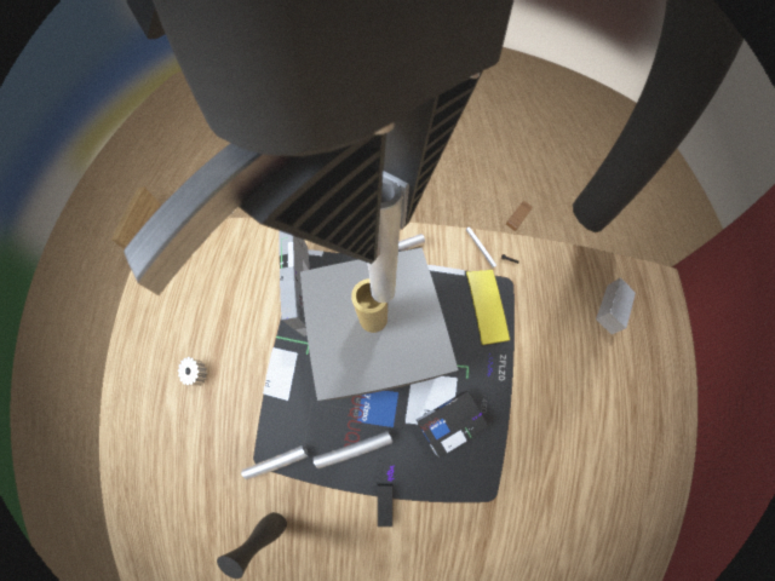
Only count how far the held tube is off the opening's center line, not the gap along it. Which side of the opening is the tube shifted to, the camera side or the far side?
The far side, 2 mm.

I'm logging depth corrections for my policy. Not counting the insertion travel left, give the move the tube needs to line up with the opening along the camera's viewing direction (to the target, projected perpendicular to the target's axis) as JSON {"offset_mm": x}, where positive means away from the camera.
{"offset_mm": -2}

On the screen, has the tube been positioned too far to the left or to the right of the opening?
It has been positioned too far to the right.
